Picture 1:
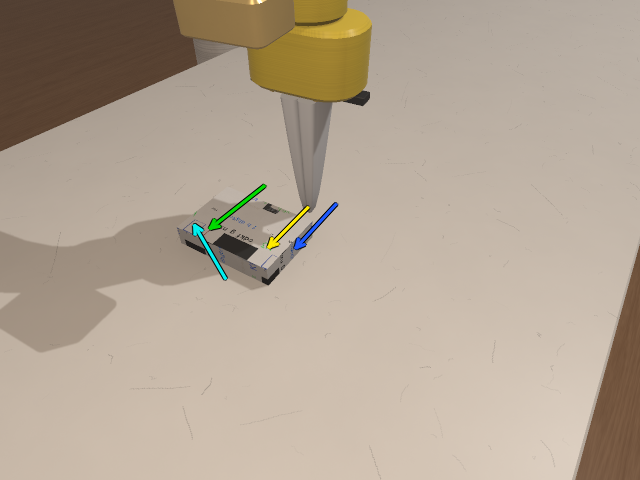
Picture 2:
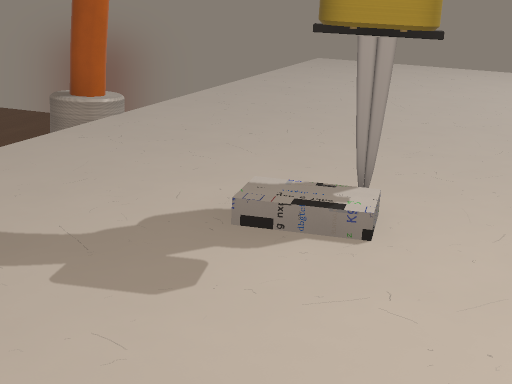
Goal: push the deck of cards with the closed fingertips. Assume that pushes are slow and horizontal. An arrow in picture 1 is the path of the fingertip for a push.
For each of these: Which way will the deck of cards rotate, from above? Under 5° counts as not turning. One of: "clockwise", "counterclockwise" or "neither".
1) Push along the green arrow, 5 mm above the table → counterclockwise
